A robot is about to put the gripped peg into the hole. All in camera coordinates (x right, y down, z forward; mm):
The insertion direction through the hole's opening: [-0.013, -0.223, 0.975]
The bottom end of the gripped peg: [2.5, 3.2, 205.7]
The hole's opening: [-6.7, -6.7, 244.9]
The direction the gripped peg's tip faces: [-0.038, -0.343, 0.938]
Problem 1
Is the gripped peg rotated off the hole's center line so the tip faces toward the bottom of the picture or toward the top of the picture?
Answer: up

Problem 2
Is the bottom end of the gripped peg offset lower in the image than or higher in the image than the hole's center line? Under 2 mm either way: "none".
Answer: none

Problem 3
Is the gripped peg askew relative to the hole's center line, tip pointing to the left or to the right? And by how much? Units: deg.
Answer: 1° left

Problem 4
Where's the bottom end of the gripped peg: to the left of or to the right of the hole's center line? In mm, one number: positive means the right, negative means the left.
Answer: 8.7
